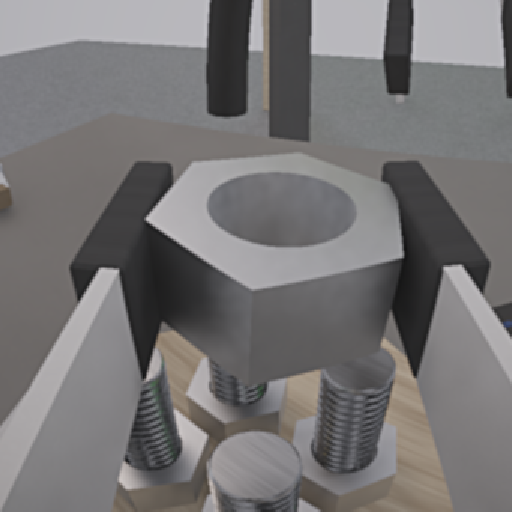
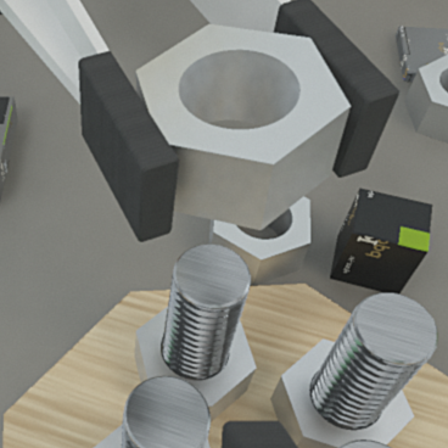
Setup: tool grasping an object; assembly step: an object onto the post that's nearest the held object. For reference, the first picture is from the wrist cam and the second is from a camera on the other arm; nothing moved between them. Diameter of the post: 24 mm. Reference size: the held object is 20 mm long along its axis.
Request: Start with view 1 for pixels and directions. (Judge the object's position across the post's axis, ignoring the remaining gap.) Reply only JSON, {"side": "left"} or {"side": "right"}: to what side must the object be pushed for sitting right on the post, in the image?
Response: {"side": "left"}
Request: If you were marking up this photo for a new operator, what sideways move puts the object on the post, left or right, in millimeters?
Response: Left, 4.6 mm
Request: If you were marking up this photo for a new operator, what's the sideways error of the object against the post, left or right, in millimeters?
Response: Right, 4.6 mm
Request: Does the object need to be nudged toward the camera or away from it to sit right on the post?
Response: Toward it
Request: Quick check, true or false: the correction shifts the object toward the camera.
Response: True
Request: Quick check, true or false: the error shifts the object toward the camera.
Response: False
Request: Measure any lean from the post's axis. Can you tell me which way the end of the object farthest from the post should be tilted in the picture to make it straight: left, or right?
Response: Left
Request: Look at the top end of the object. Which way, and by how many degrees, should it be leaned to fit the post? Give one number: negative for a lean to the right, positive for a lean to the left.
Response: +3°
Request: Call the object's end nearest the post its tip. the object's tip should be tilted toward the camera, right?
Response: yes
